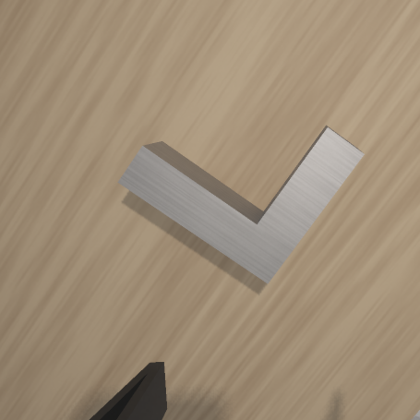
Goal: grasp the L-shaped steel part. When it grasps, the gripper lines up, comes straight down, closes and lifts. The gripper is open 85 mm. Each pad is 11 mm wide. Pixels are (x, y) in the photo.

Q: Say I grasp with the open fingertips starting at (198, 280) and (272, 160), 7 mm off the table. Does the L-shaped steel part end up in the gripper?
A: Yes.
